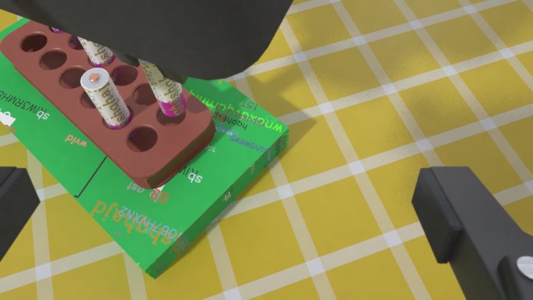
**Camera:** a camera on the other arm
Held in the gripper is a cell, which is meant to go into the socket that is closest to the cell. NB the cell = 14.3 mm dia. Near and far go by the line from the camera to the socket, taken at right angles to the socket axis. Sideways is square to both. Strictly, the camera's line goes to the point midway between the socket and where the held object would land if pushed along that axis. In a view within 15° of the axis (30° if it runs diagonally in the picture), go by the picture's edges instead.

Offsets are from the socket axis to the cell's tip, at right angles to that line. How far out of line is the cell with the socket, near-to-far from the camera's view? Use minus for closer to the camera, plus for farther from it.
-3.6 mm
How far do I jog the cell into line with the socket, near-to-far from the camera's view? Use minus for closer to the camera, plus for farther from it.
+3.6 mm
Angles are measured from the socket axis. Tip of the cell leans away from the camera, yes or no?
Yes
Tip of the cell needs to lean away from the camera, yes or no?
No
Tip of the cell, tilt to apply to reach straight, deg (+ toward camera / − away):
6.0°
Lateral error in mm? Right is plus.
3.0 mm
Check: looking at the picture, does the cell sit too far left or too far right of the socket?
Too far right
